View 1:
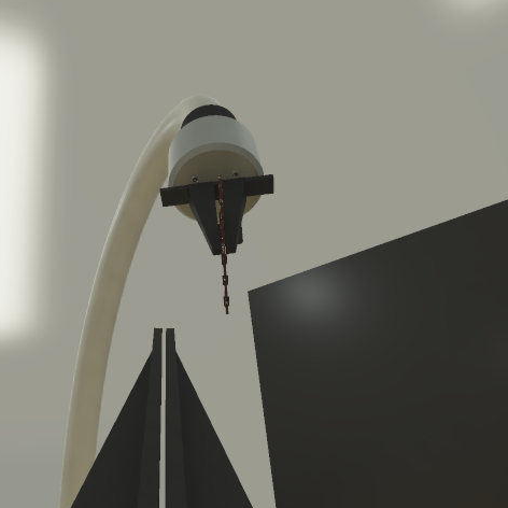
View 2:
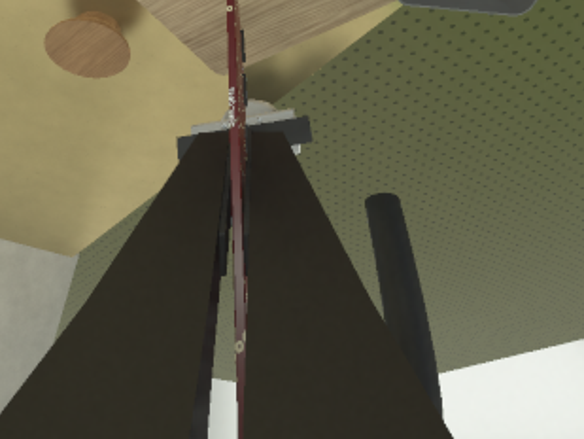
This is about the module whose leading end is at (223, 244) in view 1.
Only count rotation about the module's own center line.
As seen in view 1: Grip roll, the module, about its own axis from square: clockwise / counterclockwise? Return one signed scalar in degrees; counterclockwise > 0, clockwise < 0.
-3
